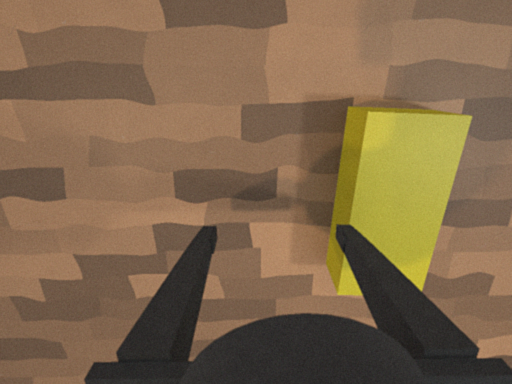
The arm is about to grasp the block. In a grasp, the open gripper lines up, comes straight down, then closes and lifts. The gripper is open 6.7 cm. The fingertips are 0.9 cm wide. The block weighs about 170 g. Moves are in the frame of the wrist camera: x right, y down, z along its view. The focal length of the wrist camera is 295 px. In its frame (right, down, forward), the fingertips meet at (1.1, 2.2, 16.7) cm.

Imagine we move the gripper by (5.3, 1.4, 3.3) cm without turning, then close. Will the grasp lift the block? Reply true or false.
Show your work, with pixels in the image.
Open fingertips: (301, 246) and (400, 245)
Their height above the table: 0.8 cm
Way in: a finger hits the block at (421, 261).
Answer: false
